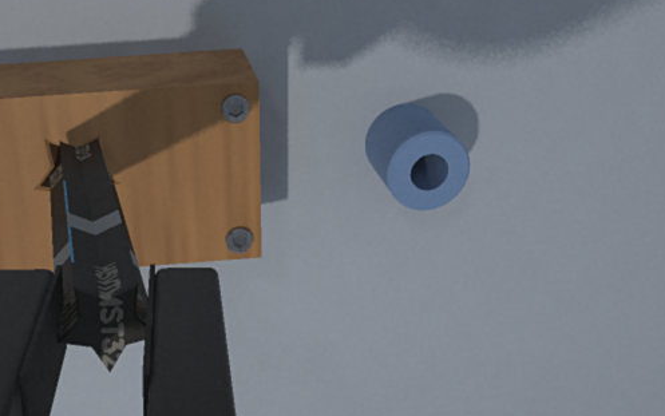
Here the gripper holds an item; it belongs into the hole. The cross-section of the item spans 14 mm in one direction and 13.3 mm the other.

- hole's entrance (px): (76, 172)
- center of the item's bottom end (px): (80, 165)
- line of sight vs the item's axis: 14.0°
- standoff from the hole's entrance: 4.2 mm
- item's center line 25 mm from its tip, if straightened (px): (75, 208)
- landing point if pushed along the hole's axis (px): (80, 159)
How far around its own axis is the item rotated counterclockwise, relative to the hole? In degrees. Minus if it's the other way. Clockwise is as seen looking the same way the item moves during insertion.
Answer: -3.3
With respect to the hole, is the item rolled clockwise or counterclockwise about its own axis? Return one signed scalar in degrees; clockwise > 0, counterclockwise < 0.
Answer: 3.3
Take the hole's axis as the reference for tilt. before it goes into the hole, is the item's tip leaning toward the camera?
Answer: no
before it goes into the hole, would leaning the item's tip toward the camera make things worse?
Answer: no
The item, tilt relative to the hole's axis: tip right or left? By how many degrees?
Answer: 4.0° left
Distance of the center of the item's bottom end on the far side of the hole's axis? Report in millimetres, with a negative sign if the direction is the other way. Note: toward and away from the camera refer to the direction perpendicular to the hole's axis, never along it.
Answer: -3.3
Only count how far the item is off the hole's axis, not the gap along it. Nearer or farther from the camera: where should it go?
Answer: farther
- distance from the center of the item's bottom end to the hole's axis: 3.4 mm
